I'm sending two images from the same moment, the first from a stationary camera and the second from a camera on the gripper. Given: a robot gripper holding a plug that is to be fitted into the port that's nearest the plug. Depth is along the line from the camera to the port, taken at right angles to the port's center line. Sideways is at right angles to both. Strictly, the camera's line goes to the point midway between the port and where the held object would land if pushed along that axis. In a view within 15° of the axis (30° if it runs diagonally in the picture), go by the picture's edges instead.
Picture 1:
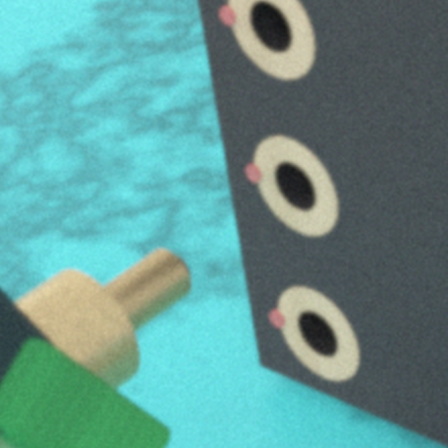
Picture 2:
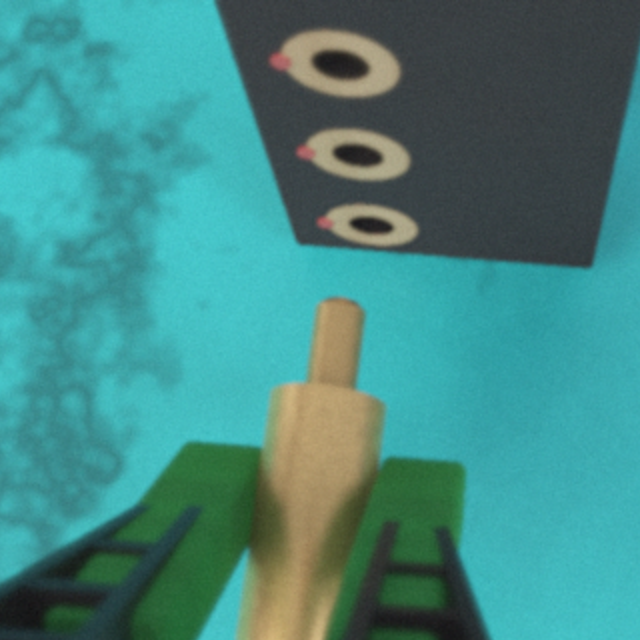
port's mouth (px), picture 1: (295, 186)
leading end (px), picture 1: (177, 268)
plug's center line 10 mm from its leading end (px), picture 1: (103, 320)
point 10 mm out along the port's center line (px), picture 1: (229, 231)
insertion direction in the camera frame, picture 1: [0.67, -0.42, 0.61]
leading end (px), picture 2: (342, 303)
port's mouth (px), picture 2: (358, 155)
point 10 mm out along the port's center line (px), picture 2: (349, 238)
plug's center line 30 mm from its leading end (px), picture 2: (305, 575)
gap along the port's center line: 18 mm
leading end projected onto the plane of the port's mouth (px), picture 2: (358, 155)
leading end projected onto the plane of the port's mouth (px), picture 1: (295, 187)
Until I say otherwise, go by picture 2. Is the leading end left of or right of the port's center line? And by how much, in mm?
0 mm
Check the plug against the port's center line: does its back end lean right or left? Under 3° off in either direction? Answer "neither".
neither
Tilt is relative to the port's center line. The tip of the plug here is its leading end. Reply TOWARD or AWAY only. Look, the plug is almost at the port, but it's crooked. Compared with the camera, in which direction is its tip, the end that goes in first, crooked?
TOWARD
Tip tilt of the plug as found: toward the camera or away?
As found, the tip is tilted 1.8° toward the camera.
